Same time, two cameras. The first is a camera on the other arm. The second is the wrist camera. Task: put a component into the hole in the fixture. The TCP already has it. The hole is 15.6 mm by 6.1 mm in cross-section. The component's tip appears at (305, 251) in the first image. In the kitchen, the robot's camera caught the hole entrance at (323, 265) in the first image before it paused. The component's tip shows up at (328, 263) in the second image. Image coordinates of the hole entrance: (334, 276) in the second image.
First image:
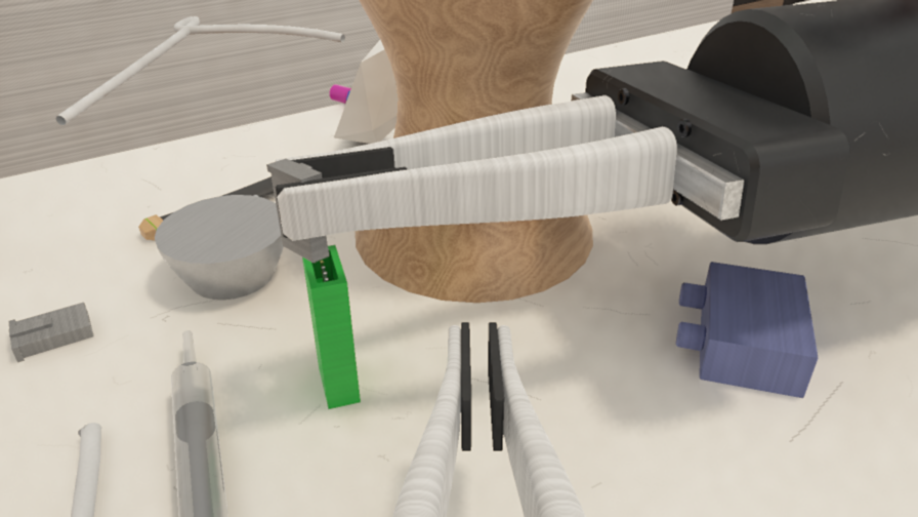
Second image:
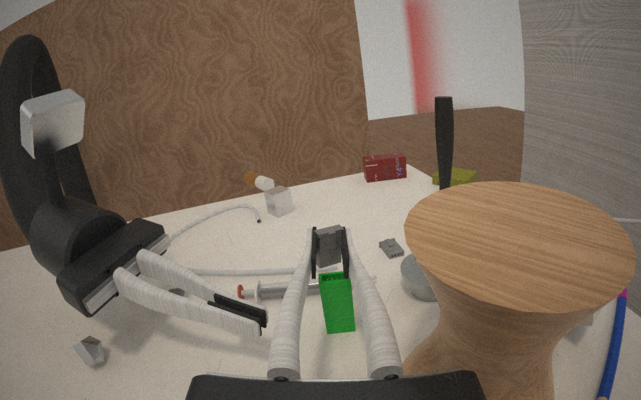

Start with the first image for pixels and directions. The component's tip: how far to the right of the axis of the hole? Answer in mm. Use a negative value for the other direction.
-4.3
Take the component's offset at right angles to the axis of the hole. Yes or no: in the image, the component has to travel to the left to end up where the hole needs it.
No
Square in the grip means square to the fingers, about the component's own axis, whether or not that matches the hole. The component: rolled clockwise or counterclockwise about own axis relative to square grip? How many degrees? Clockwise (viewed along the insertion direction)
27 degrees counterclockwise
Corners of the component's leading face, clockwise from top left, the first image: (281, 246), (298, 239), (329, 256), (312, 263)
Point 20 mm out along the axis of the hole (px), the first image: (315, 204)
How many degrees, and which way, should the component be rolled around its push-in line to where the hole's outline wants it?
27° clockwise.
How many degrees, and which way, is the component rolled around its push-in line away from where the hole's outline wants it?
27° counterclockwise.
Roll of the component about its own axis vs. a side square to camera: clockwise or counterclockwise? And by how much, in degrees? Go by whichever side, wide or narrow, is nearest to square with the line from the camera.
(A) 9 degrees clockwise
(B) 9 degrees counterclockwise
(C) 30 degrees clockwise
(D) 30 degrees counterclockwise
D
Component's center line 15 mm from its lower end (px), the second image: (329, 242)
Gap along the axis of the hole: 7.5 mm
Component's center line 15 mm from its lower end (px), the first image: (298, 200)
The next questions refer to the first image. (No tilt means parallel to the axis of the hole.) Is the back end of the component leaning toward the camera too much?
No
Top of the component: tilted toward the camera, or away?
Away
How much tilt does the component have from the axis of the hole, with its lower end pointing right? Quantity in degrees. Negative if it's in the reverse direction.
0
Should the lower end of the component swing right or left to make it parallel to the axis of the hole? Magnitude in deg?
0 degrees
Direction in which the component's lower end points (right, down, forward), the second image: [0.00, 0.92, 0.40]
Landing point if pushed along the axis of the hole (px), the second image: (330, 273)
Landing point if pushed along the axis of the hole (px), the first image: (308, 273)
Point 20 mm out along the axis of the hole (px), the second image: (330, 249)
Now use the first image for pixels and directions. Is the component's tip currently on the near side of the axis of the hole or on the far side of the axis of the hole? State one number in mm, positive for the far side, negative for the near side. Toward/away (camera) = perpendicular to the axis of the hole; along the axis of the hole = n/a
-2.8
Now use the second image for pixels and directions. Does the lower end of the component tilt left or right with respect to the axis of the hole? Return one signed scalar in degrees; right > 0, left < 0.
-7
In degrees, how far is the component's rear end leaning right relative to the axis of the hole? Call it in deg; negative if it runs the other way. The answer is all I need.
+7
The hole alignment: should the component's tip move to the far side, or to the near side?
Near side
